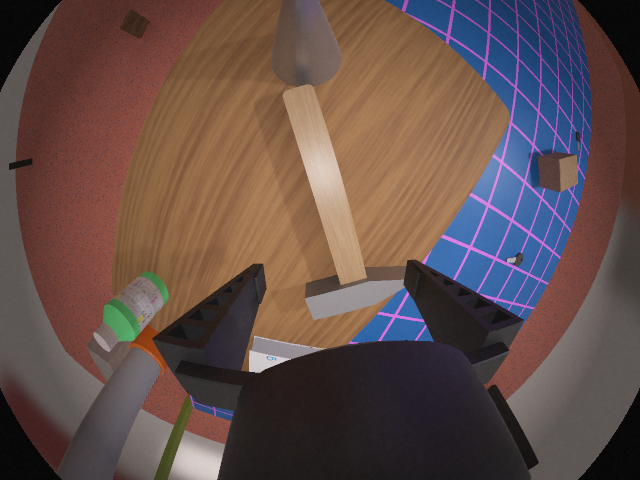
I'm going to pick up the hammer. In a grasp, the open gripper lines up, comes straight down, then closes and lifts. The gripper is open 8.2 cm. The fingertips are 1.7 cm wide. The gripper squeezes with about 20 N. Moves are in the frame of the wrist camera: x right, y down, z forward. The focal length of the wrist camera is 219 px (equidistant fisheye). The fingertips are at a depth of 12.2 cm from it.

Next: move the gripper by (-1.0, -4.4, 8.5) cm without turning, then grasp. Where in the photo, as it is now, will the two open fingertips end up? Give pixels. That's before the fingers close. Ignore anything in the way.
(276, 216) and (362, 214)

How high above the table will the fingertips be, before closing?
1.1 cm

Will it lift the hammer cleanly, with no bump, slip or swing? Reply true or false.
false

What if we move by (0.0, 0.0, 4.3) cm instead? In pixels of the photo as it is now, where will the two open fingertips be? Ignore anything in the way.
(278, 267) and (384, 264)

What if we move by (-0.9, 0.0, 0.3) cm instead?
(251, 274) and (389, 272)
